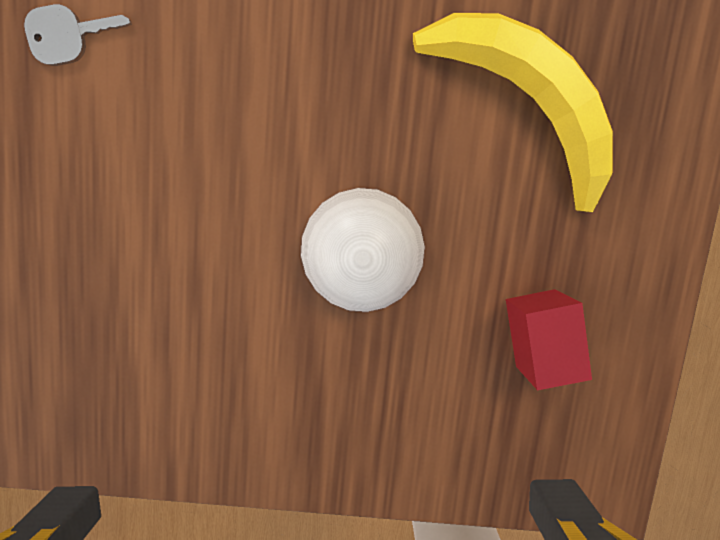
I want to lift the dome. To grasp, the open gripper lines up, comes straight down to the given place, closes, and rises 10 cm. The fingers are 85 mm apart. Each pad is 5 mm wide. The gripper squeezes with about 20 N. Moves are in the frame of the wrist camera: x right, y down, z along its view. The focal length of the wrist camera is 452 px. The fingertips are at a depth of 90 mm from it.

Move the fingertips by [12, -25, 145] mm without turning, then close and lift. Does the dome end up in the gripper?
No

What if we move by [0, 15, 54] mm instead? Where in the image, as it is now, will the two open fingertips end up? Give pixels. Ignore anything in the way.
[198, 460] and [465, 457]

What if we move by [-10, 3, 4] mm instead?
[65, 508] and [474, 502]
